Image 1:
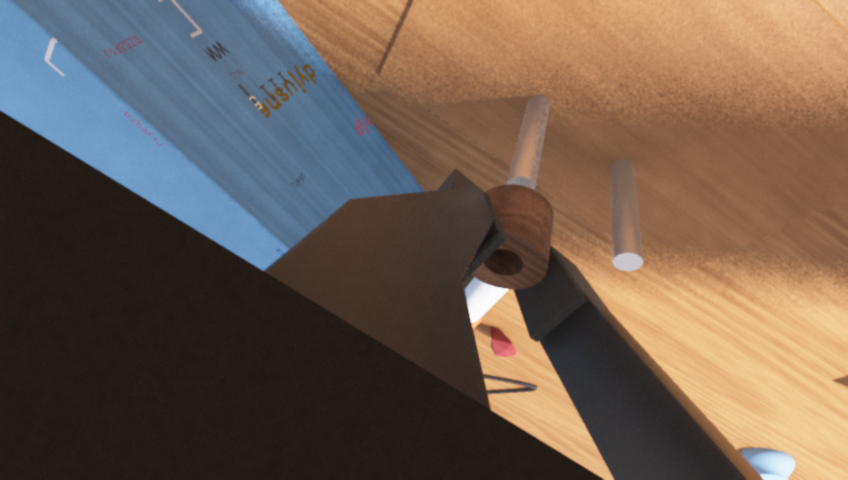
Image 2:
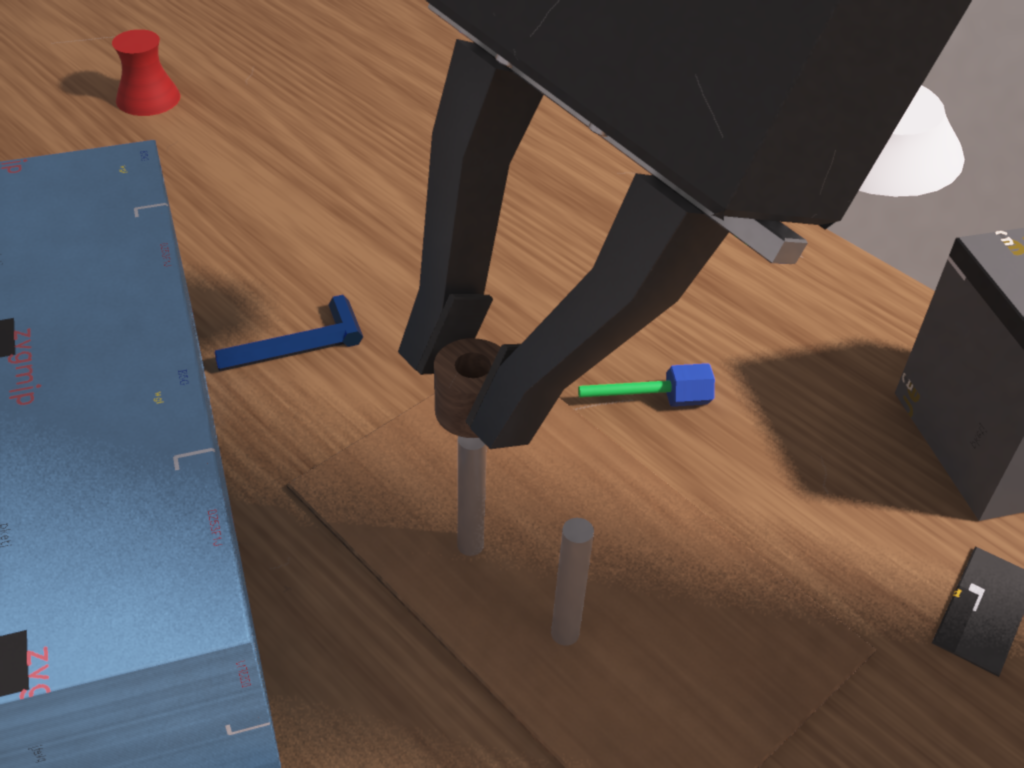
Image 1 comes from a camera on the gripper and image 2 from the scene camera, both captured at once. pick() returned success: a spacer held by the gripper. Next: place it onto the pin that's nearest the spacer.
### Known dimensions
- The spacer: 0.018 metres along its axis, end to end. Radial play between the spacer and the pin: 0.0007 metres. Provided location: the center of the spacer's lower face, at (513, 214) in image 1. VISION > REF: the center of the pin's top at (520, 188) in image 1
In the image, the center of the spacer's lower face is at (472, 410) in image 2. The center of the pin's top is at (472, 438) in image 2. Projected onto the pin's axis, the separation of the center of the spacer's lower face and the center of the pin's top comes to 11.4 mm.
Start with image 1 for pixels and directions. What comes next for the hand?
It's lined up and straight, so guide it straight on.

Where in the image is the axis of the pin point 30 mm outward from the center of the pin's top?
(503, 266)

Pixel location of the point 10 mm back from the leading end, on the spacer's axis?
(507, 240)

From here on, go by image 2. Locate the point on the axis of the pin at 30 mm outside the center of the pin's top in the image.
(473, 363)

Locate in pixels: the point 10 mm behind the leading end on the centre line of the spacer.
(472, 385)

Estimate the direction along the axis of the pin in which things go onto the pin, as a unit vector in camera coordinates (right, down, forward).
[-0.04, 0.69, 0.72]

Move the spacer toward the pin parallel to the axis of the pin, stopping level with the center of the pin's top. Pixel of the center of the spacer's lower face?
(471, 438)

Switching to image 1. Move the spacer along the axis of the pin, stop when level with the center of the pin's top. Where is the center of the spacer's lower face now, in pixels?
(519, 187)
